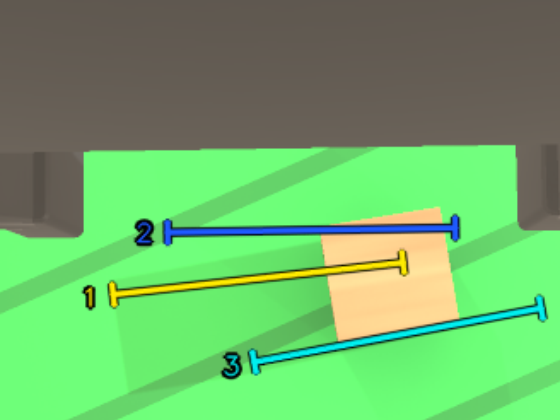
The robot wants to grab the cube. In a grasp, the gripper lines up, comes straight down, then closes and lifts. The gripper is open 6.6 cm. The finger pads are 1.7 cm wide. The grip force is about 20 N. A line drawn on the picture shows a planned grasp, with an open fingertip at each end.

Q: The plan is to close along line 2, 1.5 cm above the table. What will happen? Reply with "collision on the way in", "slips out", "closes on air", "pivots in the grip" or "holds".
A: holds
